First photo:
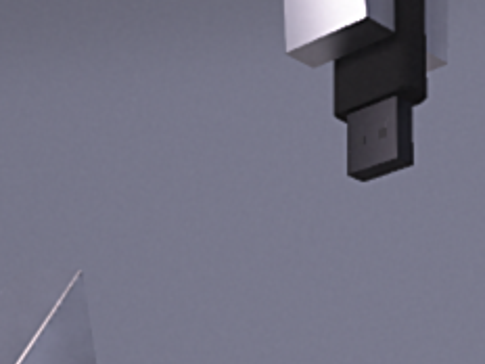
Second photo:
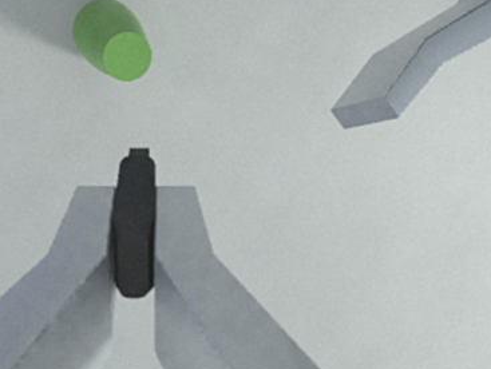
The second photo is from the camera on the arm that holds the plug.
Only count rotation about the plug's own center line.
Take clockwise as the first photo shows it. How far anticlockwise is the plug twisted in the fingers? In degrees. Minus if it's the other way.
0
